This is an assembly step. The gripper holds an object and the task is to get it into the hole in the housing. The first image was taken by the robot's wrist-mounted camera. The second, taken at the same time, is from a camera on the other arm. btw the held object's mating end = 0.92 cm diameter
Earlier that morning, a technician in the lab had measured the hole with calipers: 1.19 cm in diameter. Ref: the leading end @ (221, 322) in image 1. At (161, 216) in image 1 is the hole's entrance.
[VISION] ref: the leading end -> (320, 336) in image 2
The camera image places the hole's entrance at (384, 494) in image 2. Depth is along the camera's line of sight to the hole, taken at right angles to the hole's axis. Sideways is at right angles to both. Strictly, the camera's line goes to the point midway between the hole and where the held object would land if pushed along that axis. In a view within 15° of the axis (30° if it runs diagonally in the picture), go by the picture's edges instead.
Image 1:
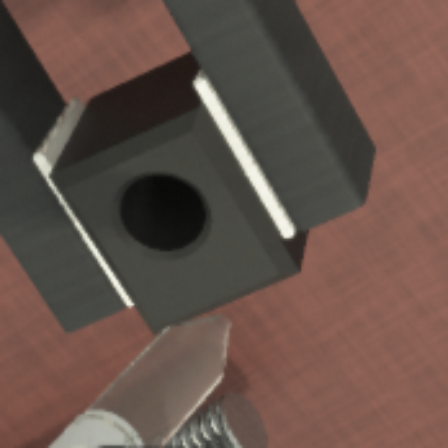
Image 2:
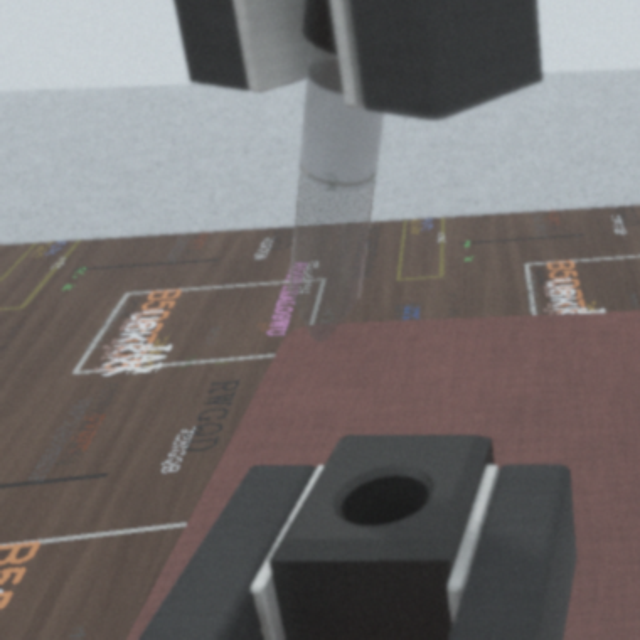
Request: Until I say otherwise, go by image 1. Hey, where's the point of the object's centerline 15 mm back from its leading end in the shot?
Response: (163, 386)
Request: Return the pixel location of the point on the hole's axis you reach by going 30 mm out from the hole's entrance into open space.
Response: (114, 338)
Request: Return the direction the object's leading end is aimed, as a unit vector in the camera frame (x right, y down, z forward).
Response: [0.34, -0.37, 0.86]
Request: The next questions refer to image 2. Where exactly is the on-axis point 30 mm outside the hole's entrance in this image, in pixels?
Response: (355, 305)
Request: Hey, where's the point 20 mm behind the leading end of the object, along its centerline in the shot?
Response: (333, 219)
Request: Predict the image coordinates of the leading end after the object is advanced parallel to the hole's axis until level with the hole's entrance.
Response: (341, 461)
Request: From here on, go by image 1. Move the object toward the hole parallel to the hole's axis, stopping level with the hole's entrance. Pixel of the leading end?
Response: (244, 238)
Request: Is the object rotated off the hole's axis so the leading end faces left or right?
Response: right
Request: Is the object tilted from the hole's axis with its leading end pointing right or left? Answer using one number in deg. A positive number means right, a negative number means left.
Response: +17.8
